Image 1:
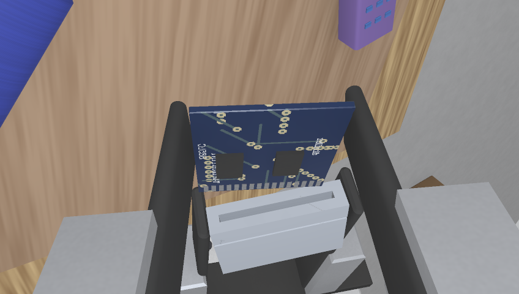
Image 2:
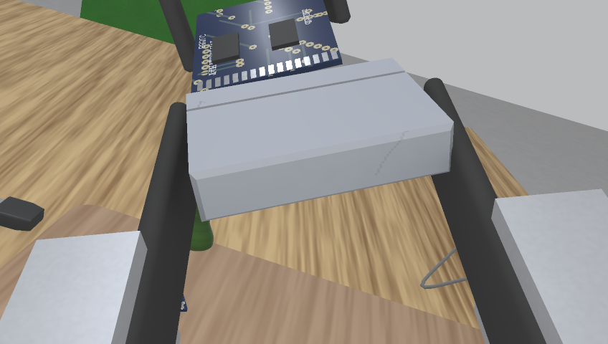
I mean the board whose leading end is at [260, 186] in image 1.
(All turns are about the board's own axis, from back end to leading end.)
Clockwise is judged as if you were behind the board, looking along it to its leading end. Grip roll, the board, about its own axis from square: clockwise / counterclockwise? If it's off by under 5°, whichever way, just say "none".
none

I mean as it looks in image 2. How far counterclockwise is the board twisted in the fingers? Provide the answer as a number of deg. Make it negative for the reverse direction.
-1
